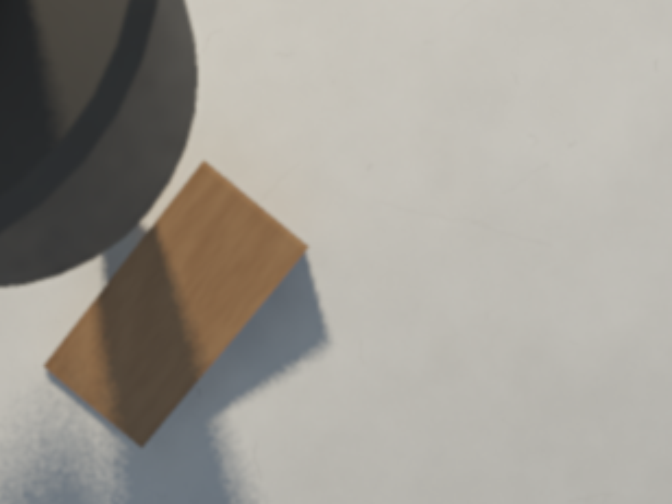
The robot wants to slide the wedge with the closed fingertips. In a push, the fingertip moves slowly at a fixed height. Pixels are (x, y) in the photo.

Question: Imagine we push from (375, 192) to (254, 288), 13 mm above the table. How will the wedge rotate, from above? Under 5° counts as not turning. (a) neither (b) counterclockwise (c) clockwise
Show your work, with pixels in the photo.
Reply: In the photo, it goes mostly left.
The center of mass is at (194, 282).
The push's line passes below the center of mass.
Pushing left, below the center of mass, turns it clockwise.
Answer: c
